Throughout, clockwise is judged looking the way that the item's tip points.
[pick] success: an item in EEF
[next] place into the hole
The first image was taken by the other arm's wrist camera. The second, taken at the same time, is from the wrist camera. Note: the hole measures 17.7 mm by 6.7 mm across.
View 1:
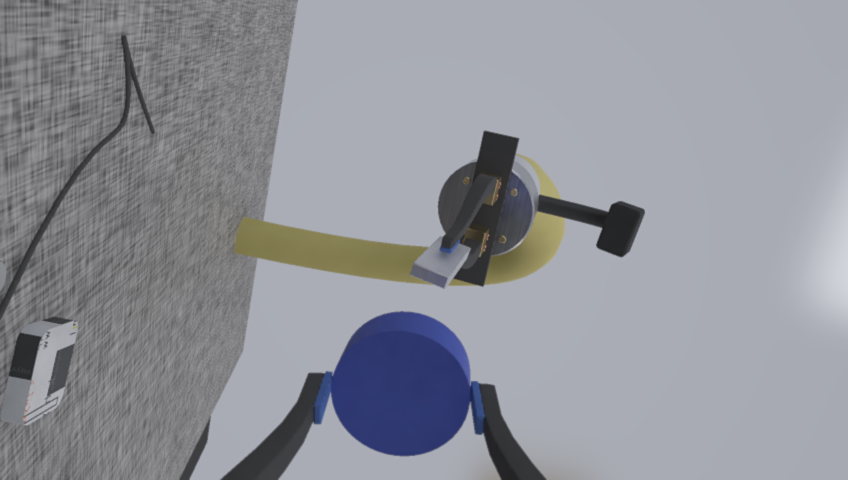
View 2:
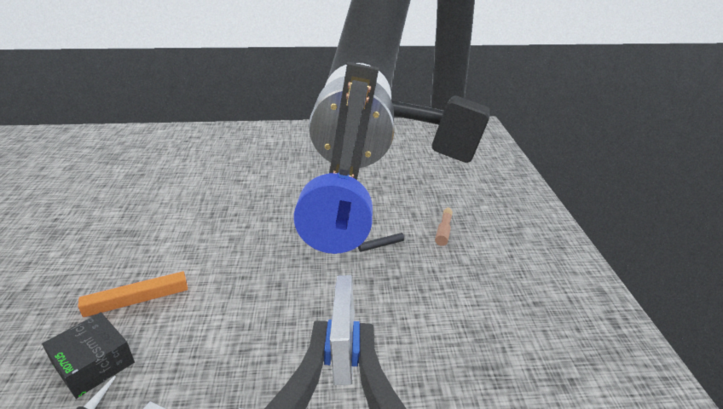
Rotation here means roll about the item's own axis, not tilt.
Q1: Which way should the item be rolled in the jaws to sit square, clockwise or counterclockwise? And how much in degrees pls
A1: clockwise, 7°
